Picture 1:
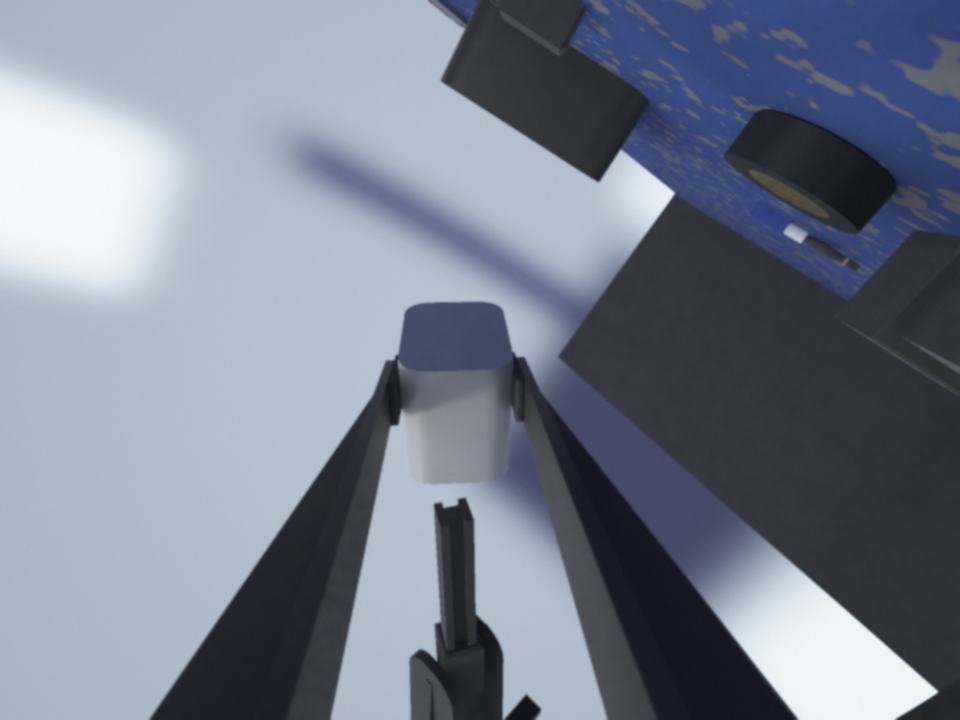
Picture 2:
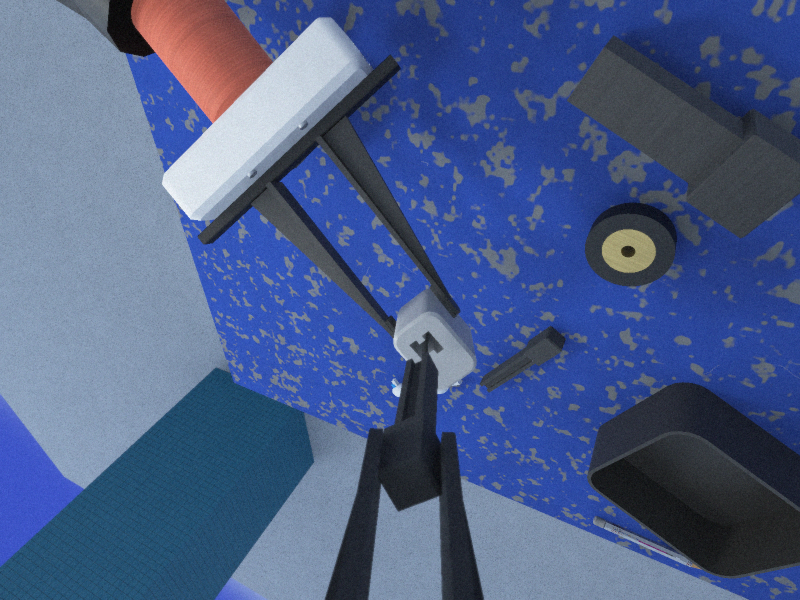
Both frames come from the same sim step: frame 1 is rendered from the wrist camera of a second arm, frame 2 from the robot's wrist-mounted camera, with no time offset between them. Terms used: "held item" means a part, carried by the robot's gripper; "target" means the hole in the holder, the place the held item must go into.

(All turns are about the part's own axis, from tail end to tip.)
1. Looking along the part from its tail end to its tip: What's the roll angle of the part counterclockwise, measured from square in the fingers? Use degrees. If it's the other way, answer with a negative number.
29.2
